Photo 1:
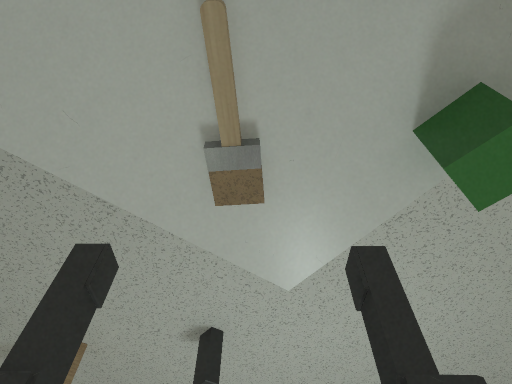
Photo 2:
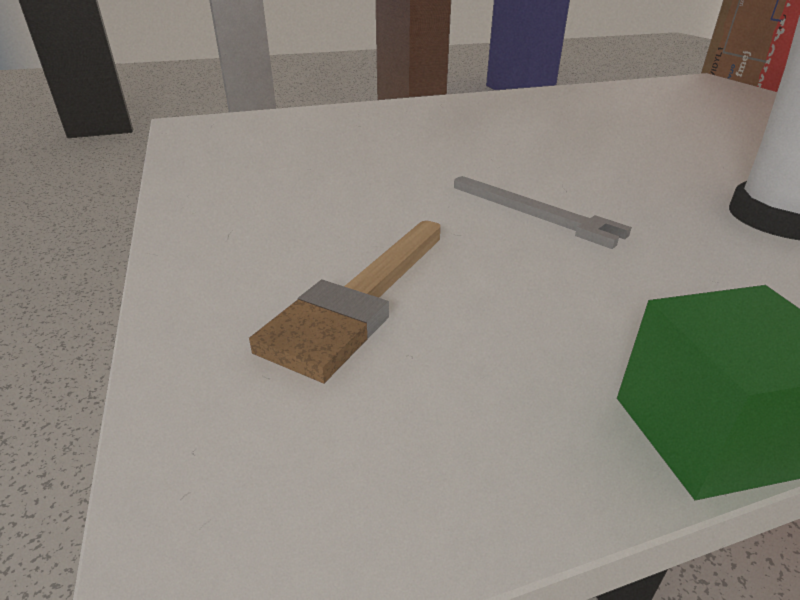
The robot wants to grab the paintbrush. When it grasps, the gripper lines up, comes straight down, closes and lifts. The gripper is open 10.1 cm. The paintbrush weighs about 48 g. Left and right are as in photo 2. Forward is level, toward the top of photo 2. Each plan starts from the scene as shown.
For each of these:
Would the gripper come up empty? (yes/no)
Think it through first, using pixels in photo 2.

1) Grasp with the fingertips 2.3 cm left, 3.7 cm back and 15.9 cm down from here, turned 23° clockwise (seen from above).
Open fingertips: (332, 253) and (413, 328)
Their height above the table: 2.1 cm
Way in: clear.
Between the pads: nothing. They close 0.8 cm short of it.
Answer: yes

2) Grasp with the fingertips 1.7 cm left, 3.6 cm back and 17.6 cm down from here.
Open fingertips: (320, 284) and (446, 336)
Their height above the table: 0.4 cm
Way in: clear.
The fingers overlap it by 0.9 cm from their tips.
Width at the pads: 5.2 cm
Once gripped, the pads press on it head-on.
Weight: about 48 g
Center of mass: (355, 297), 0.3 cm horizontally from the middle of where it's gripped
The pads can hold that.
Answer: no

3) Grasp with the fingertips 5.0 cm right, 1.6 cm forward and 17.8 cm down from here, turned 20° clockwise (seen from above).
Open fingertips: (430, 242) and (524, 301)
Their height above the table: 0.2 cm
Way in: a finger hits the paintbrush at (424, 233).
Answer: yes

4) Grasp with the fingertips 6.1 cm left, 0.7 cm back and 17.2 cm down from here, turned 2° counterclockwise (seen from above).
Open fingertips: (262, 258) and (376, 301)
Their height above the table: 0.9 cm
Way in: a finger hits the paintbrush at (370, 302).
Answer: yes
